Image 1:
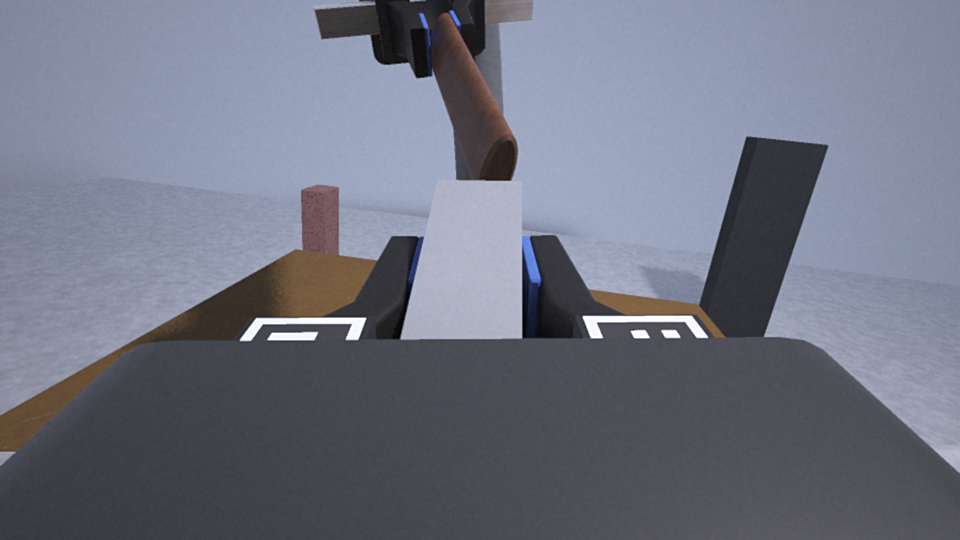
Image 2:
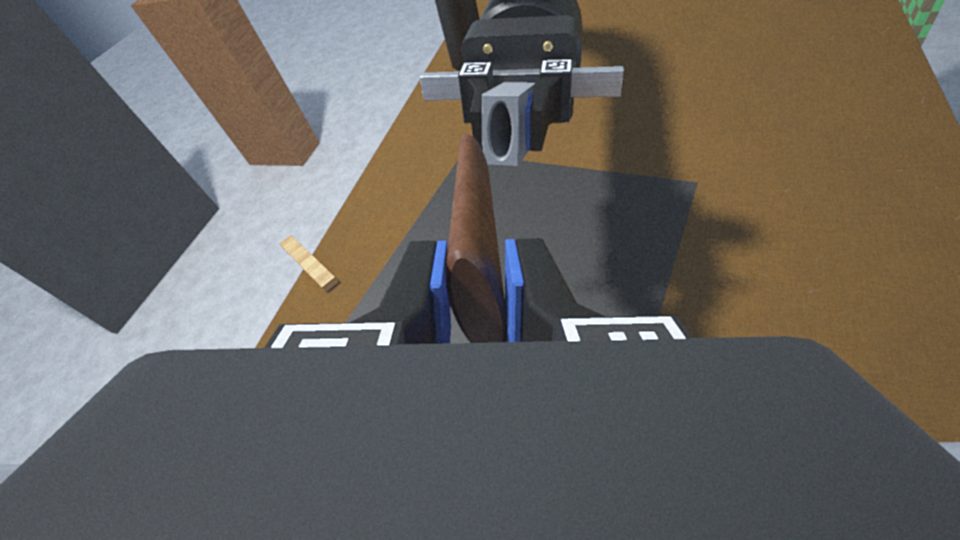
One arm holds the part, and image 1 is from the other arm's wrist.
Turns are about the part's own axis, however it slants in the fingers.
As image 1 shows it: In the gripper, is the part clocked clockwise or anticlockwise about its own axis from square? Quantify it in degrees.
Clockwise, 16°

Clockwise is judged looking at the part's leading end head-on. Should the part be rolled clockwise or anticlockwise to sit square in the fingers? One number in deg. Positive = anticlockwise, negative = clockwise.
16

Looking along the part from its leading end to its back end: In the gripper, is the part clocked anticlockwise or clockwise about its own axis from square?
Clockwise

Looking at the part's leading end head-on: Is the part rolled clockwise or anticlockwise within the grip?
Clockwise
